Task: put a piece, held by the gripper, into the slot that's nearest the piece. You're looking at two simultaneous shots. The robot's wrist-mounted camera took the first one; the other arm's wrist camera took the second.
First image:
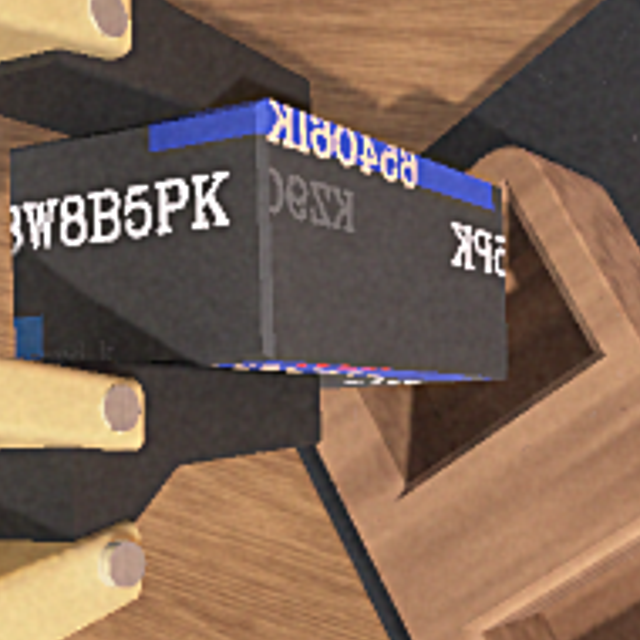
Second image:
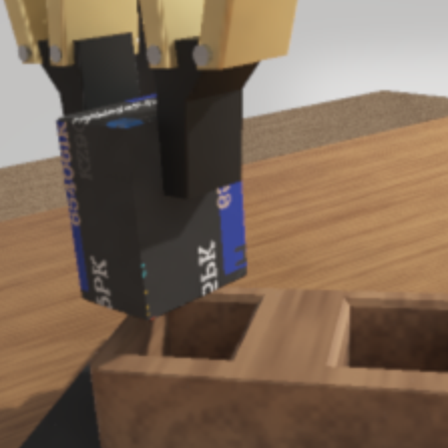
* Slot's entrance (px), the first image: (449, 344)
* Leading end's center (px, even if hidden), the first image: (396, 294)
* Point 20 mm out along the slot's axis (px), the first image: (375, 336)
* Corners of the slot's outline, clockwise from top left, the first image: (323, 337), (501, 196), (589, 352), (399, 485)
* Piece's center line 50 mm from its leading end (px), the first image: (141, 249)
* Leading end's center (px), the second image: (165, 288)
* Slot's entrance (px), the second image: (193, 322)
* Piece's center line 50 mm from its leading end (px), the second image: (147, 113)
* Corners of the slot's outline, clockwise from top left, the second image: (165, 294), (257, 297), (227, 357), (122, 351)
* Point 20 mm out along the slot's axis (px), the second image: (188, 257)
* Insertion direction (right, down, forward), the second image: [0.09, 0.92, 0.39]
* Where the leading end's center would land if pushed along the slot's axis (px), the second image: (168, 320)
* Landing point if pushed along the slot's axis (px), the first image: (431, 300)

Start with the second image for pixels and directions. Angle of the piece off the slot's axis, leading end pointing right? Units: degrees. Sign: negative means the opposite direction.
1

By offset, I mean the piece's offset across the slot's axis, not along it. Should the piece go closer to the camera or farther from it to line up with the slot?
Closer

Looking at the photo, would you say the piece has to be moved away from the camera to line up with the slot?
No

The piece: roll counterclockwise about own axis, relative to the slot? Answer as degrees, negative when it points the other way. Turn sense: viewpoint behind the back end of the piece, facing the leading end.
-29

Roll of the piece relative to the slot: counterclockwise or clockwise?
Clockwise
